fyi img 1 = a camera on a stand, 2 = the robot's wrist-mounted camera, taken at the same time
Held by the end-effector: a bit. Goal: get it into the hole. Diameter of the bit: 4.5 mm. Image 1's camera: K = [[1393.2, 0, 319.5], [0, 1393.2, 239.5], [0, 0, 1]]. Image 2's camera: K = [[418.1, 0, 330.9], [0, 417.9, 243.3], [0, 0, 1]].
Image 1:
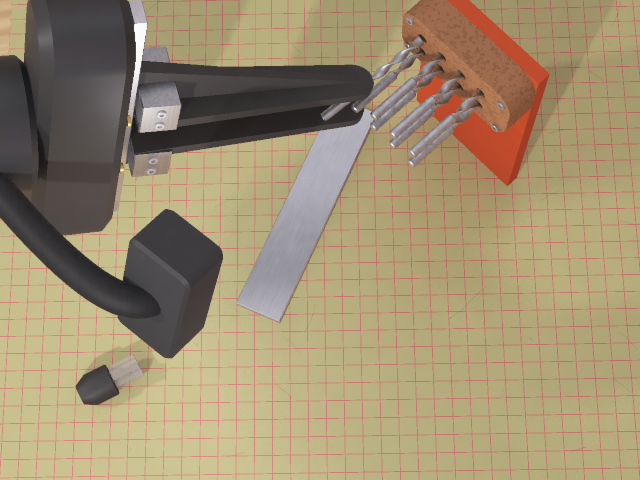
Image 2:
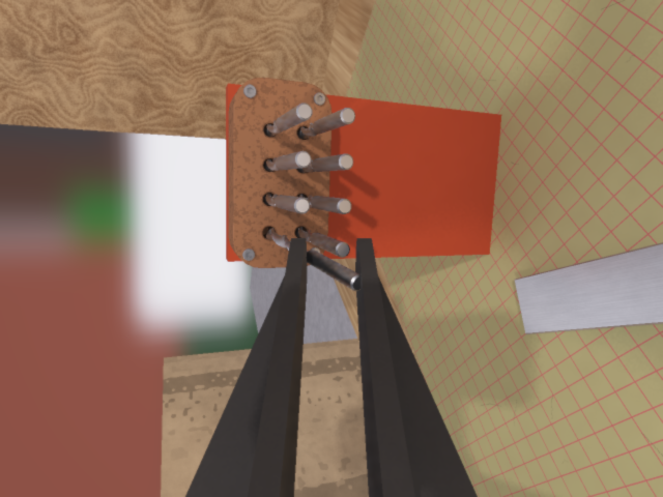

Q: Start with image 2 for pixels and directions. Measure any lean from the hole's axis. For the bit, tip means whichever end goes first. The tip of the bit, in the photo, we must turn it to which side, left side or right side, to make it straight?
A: right
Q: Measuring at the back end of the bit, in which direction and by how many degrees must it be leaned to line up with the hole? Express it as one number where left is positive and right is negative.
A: +11°
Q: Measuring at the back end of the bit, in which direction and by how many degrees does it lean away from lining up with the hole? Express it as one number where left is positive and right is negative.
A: -11°
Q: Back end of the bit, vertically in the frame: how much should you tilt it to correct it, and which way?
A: 7°, up
